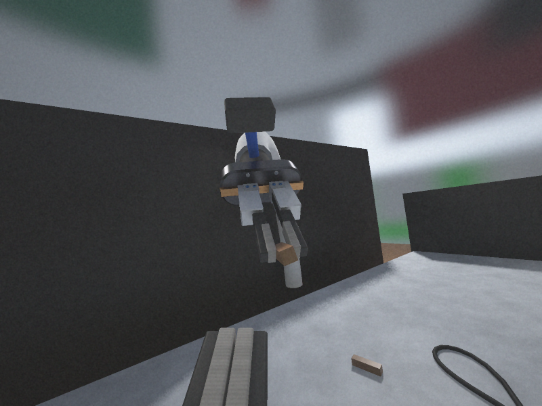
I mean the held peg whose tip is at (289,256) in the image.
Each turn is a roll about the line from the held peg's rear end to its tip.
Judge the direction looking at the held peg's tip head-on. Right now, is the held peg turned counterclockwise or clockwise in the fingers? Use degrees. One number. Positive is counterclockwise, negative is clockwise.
14

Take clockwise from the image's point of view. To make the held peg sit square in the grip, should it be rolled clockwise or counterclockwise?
clockwise

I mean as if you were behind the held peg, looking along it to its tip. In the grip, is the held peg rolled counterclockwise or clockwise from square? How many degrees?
clockwise, 14°

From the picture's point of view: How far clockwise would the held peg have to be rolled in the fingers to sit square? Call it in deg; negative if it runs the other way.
14
